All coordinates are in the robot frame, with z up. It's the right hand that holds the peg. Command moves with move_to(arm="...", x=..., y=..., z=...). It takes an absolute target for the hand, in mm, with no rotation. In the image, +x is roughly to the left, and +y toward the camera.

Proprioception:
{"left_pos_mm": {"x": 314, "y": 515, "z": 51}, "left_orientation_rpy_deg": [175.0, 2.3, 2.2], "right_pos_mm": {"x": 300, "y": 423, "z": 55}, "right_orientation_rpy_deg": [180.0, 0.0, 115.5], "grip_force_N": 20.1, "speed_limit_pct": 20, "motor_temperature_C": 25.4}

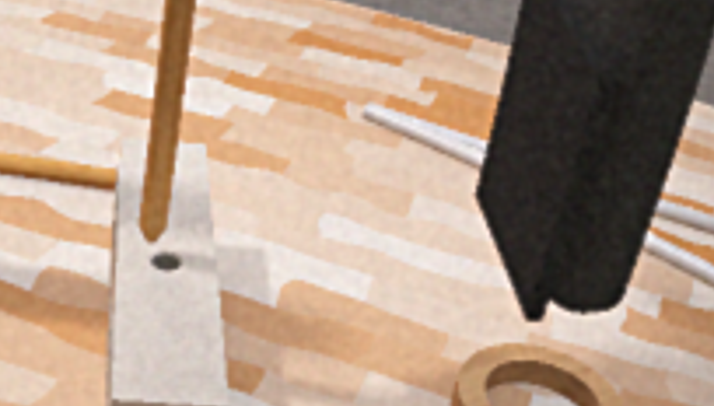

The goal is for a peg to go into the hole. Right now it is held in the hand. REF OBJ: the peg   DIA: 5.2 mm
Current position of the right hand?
{"x": 300, "y": 423, "z": 55}

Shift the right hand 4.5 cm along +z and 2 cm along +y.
move_to(arm="right", x=300, y=443, z=100)
